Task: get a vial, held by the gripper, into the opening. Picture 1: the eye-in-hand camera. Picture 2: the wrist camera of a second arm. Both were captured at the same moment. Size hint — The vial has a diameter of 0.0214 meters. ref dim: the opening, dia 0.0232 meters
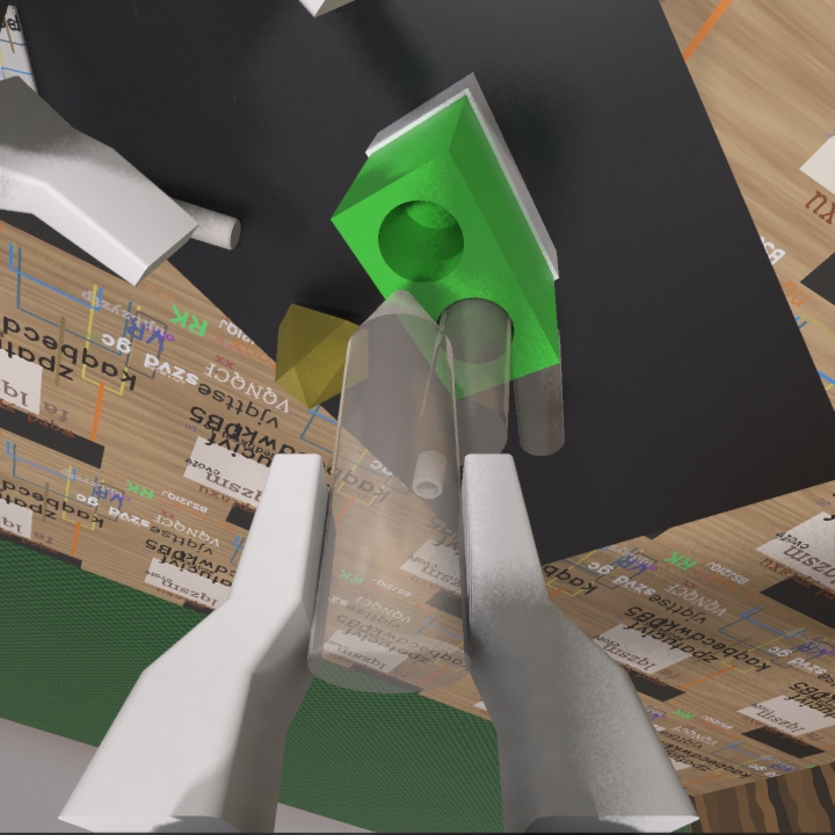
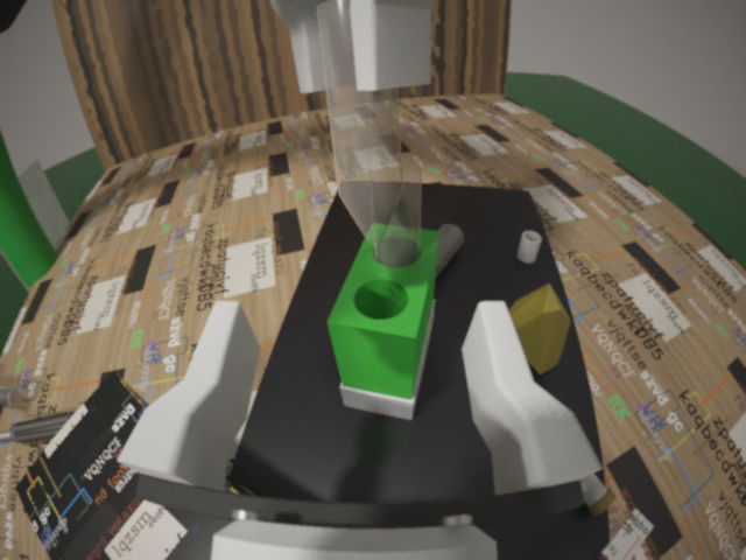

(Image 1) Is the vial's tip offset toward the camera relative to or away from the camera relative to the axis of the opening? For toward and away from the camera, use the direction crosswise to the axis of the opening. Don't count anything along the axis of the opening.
toward

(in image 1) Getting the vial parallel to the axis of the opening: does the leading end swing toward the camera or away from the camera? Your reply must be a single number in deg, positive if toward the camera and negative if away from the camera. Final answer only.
-3

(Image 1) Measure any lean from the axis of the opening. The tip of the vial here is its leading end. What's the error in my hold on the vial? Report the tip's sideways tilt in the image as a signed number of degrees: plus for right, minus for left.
-9°

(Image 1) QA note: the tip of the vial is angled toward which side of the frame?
Left
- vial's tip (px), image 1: [401, 299]
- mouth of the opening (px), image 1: [420, 243]
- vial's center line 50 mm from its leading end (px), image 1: [395, 479]
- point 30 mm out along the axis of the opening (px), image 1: [402, 301]
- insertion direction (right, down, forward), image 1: [0.14, -0.66, 0.74]
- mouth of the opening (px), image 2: [381, 298]
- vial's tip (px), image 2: [375, 240]
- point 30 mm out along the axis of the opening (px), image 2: [378, 242]
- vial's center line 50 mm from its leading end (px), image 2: [362, 97]
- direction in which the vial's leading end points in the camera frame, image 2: [0.08, 0.82, 0.57]
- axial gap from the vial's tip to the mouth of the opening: 31.6 mm
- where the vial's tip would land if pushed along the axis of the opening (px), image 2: [379, 300]
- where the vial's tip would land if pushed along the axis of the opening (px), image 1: [420, 239]
